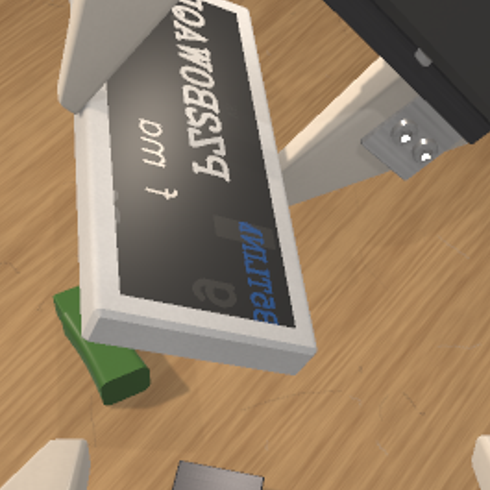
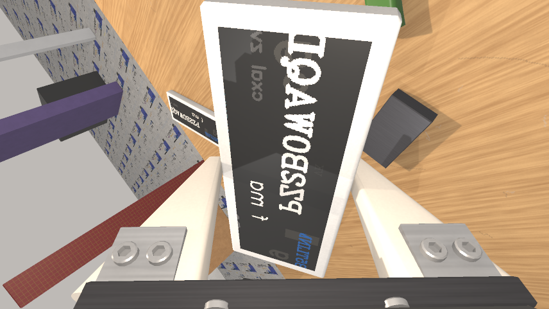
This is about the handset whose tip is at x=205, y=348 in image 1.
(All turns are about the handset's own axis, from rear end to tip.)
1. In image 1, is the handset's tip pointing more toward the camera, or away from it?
Toward

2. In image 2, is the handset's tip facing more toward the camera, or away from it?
Away

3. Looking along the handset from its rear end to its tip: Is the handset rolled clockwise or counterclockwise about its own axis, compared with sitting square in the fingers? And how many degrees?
19° clockwise

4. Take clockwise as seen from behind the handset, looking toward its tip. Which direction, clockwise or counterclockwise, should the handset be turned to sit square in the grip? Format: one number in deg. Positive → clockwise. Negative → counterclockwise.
-19

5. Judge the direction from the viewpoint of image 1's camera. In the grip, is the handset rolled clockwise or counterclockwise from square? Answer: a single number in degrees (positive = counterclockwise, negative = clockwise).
19

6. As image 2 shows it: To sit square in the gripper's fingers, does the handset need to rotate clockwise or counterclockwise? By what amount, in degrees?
19° counterclockwise
